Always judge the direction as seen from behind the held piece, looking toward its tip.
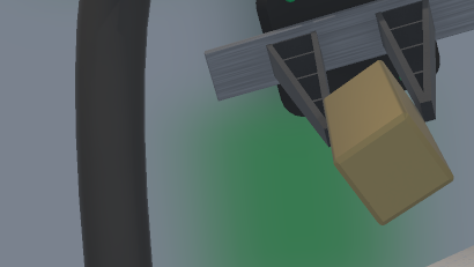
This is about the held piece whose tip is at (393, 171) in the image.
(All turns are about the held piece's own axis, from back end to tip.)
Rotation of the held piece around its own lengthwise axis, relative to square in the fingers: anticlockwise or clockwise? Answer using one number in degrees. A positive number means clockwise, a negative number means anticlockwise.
+21
